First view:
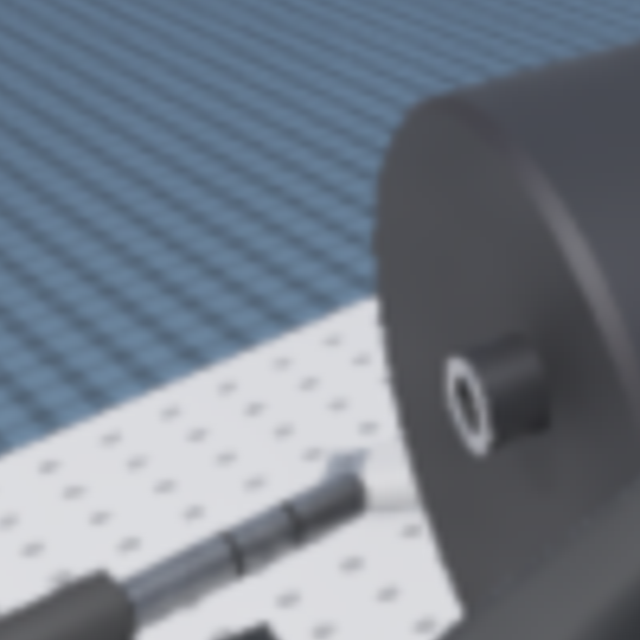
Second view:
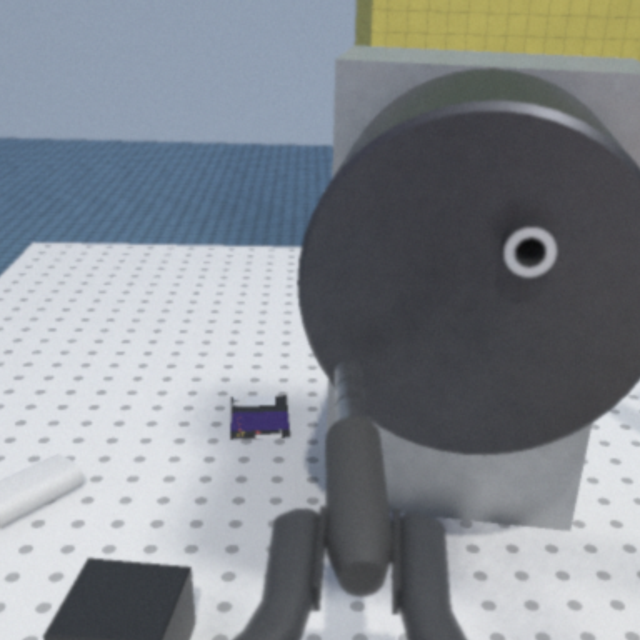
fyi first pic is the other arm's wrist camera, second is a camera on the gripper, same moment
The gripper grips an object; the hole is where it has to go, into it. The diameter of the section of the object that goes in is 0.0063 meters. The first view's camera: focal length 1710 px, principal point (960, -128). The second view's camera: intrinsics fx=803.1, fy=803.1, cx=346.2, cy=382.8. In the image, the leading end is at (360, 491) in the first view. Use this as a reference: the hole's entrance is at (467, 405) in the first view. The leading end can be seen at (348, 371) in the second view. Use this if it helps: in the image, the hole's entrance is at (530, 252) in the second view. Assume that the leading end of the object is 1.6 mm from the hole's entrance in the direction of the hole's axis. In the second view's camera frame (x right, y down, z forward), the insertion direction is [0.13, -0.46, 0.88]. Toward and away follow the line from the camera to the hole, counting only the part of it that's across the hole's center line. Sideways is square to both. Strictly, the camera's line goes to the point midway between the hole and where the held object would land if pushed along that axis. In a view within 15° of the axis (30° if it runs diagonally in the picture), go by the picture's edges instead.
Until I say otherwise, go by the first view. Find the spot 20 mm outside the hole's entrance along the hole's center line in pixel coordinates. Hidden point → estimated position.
(274, 479)

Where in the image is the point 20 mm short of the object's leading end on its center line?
(203, 568)

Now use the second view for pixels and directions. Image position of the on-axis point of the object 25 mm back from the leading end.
(352, 427)

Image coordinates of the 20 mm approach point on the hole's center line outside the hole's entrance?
(537, 286)

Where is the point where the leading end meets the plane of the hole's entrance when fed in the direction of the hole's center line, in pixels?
(349, 368)

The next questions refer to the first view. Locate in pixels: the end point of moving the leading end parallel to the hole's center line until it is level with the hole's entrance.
(372, 485)

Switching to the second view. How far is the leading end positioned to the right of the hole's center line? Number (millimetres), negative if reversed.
-36.5

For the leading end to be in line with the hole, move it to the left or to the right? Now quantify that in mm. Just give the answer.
36.5 mm right

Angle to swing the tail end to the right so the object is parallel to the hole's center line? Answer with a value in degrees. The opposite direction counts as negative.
-9

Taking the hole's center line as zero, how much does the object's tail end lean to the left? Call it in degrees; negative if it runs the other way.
-9

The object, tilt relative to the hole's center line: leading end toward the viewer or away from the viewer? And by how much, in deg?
1° away

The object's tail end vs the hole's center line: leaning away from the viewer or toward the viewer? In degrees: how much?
1° toward

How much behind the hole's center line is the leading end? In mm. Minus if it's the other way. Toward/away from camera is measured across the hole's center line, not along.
30.5

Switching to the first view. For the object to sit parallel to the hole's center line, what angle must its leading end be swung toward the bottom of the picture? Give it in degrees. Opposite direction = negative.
5

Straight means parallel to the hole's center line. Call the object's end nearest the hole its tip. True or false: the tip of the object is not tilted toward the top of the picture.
False
